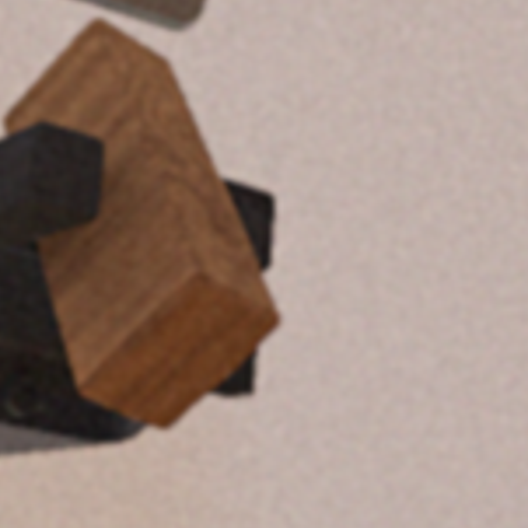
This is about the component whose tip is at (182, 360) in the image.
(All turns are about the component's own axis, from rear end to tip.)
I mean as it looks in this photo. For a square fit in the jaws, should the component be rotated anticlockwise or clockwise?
Anticlockwise
